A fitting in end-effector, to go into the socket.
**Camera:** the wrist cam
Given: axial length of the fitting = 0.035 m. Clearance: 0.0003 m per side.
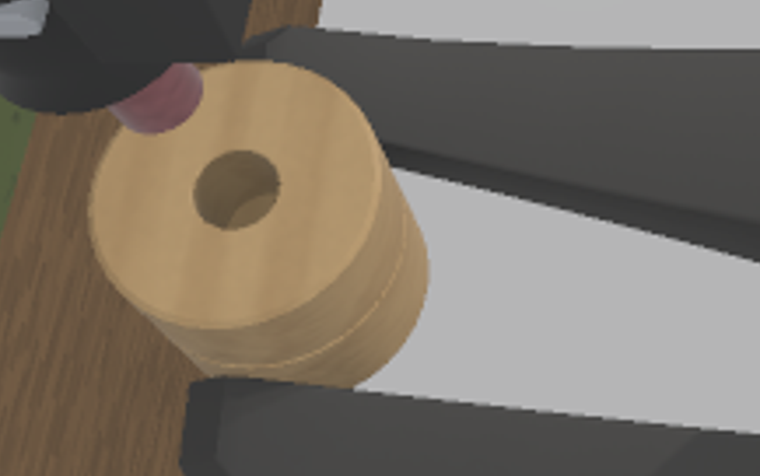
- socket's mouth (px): (235, 188)
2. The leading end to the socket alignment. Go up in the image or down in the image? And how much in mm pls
up, 1.6 mm
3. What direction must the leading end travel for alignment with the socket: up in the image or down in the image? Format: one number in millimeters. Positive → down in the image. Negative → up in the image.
-1.6
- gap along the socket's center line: 21.8 mm
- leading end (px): (161, 96)
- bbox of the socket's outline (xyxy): [192, 150, 278, 228]
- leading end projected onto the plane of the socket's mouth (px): (247, 214)
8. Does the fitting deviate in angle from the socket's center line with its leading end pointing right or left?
right
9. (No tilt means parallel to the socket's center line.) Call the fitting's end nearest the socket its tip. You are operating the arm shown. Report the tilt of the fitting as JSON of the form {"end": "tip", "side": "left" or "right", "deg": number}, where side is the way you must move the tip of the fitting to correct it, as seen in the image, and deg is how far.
{"end": "tip", "side": "left", "deg": 7}
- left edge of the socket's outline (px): (193, 187)
